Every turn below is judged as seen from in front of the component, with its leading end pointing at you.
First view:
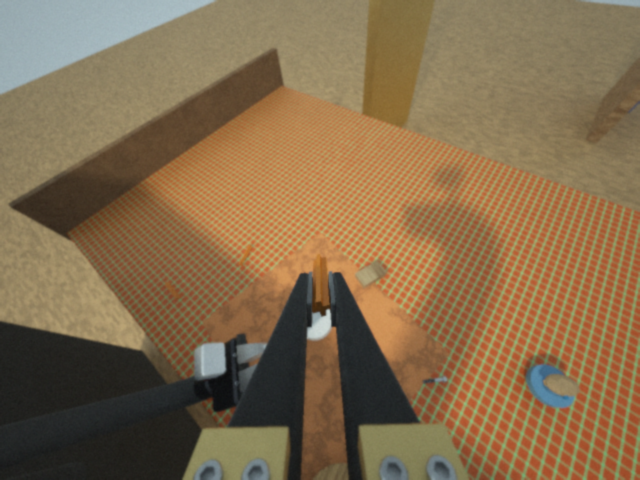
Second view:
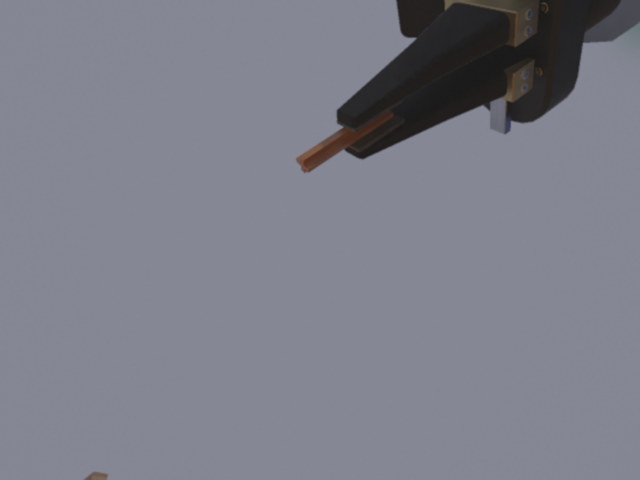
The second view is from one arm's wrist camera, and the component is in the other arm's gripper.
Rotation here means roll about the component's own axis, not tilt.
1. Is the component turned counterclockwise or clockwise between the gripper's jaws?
Clockwise
